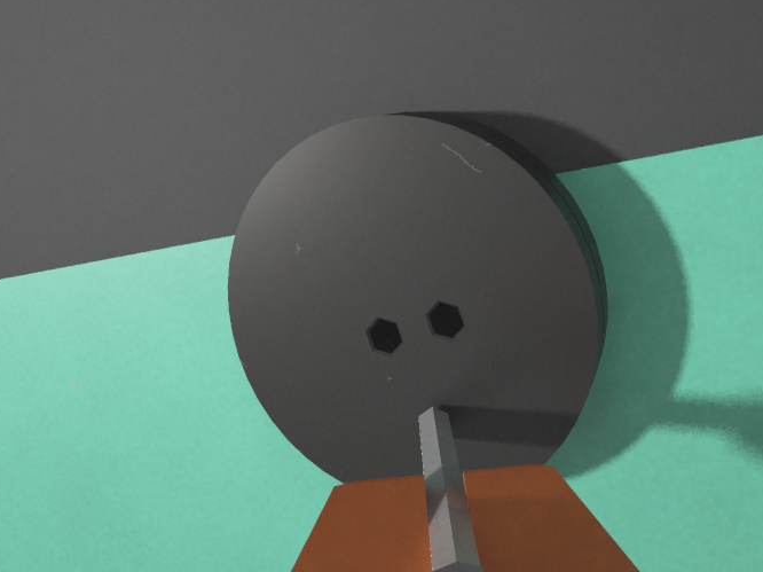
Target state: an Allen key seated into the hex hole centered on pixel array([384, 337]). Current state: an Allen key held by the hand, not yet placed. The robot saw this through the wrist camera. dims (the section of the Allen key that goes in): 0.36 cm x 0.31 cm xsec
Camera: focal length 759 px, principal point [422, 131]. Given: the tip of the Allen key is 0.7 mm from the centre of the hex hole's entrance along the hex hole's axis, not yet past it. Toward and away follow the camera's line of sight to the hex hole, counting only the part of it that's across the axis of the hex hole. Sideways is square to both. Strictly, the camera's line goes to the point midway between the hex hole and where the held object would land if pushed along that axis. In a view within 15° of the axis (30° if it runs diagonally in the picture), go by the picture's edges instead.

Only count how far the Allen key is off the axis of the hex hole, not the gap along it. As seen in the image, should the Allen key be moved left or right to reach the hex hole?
Left

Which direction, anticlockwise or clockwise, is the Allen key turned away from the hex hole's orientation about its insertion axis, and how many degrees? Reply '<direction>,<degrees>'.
clockwise,15

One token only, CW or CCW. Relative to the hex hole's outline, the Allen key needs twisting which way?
CCW

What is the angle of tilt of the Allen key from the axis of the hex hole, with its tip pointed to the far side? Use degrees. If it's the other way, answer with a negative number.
21

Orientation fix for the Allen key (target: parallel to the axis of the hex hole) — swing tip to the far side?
no

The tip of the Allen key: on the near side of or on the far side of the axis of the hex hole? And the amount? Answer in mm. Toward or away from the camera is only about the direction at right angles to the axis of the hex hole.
2.3 mm to the far side

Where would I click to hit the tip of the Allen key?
[433, 422]

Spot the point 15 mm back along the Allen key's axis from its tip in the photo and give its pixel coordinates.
[442, 481]

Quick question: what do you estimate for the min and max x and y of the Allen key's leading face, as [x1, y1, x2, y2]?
[418, 406, 449, 439]

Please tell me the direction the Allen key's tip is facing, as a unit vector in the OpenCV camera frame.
[-0.03, 0.05, 1.00]

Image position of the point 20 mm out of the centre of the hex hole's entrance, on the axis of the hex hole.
[289, 416]

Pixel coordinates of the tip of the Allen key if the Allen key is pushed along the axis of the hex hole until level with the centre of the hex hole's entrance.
[436, 419]
